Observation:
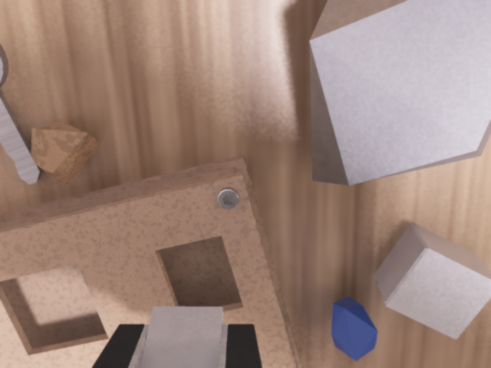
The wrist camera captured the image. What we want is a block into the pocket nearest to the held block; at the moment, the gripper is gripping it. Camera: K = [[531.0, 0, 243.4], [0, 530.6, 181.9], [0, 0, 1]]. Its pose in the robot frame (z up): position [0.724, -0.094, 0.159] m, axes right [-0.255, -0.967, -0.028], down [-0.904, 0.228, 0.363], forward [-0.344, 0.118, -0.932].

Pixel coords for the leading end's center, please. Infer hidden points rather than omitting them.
(190,334)
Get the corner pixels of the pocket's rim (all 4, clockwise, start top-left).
(154,250), (221,235), (243,307), (180,320)
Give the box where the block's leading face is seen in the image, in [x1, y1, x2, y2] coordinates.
[156, 306, 222, 360]
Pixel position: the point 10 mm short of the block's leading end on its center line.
(186,365)
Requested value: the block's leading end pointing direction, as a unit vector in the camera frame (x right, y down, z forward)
[0.01, -0.56, 0.83]
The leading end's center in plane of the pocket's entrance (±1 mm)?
no
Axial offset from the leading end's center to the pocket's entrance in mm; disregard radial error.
22.2 mm
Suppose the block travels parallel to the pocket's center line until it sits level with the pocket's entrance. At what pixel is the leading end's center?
(199,289)
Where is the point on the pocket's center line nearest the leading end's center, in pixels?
(191,323)
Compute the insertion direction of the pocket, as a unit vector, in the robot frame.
[0.00, 0.00, -1.00]
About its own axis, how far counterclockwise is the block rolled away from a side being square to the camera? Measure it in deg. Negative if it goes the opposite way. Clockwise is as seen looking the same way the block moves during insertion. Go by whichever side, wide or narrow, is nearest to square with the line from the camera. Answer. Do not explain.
8.0
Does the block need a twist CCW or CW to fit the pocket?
It needs a 14.9° twist CCW.
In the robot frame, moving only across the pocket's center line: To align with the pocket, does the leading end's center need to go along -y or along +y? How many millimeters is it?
-y, 1.2 mm
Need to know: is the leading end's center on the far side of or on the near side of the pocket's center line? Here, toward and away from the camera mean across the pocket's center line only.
far side
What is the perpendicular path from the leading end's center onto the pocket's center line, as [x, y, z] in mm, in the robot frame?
[3.3, -1.2, 0.0]
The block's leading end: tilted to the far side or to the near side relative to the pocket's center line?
near side
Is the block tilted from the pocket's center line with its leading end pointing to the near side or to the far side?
near side
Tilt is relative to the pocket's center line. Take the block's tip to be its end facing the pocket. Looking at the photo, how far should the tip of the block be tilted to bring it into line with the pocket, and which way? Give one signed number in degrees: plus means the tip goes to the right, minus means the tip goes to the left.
3.2°
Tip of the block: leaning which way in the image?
Left
